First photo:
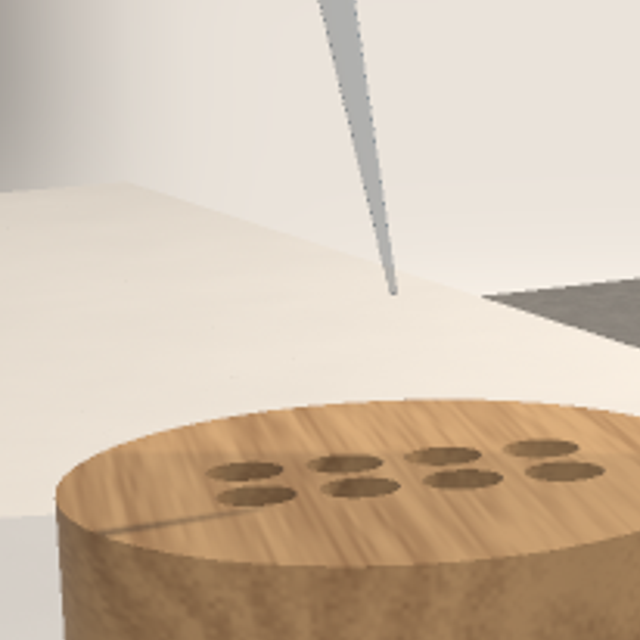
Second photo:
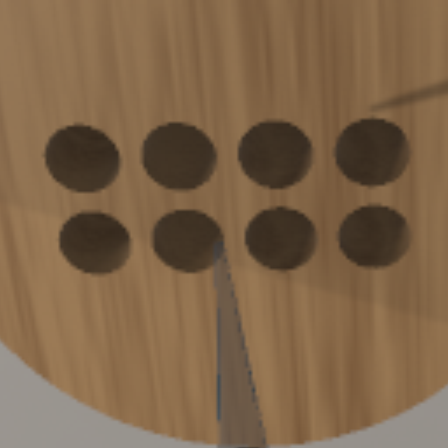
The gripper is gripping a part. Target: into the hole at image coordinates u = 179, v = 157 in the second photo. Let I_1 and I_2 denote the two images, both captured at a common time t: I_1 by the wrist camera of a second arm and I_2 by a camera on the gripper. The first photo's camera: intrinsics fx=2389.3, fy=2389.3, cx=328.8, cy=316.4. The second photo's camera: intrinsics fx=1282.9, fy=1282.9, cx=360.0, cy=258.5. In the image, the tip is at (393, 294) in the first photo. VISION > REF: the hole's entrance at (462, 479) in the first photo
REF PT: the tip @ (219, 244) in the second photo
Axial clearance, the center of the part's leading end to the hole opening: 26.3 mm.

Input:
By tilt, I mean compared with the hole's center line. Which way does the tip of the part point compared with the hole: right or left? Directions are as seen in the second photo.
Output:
Left

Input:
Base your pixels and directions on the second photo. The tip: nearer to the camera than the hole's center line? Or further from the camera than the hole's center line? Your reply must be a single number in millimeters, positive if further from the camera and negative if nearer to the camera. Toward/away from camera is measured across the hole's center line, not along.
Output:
-2.5

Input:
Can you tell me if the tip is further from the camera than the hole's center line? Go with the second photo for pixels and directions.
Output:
no

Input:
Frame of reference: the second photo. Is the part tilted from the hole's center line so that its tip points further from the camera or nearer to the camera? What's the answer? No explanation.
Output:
further

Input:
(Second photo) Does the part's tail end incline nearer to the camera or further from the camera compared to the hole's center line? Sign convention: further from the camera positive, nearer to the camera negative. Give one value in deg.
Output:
-2.6
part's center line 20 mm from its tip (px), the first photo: (365, 148)
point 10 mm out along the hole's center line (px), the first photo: (460, 407)
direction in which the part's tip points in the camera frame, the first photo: [0.19, 0.96, 0.20]
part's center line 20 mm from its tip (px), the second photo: (229, 328)
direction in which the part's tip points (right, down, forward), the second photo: [-0.15, -0.50, 0.86]
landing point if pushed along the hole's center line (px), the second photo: (236, 155)
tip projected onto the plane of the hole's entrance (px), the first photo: (401, 484)

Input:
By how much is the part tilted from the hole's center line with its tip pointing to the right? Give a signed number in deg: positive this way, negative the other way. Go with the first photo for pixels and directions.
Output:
+8.5

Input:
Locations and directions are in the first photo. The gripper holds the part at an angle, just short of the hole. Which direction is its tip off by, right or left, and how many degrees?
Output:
Right, 8.5 degrees
